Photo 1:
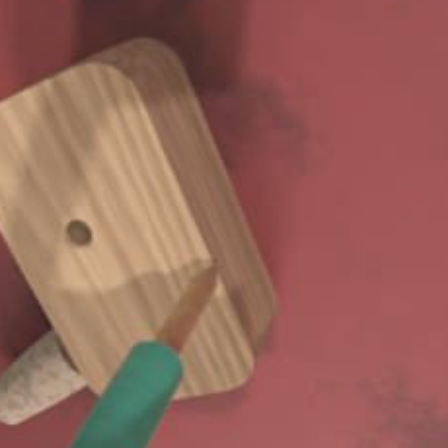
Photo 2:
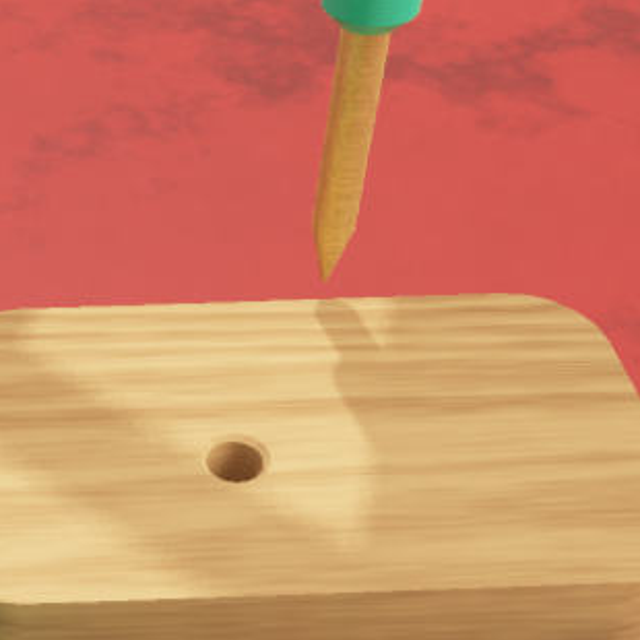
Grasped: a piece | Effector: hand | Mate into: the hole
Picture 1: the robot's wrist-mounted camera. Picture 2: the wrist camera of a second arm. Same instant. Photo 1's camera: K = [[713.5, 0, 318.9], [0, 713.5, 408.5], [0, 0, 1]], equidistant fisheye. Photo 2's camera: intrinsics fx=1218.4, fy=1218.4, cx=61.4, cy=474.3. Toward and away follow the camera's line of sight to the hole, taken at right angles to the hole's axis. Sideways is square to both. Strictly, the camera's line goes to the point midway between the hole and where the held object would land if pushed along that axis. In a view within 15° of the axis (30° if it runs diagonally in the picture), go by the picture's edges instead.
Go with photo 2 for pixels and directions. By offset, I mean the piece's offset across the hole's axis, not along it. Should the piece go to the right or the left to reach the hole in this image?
The left

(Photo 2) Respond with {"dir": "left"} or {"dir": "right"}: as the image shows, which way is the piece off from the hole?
{"dir": "right"}

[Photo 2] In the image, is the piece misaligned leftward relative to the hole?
No

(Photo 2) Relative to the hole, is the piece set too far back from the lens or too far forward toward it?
Too far back from the lens, 35.2 mm.

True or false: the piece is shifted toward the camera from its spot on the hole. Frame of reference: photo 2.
False
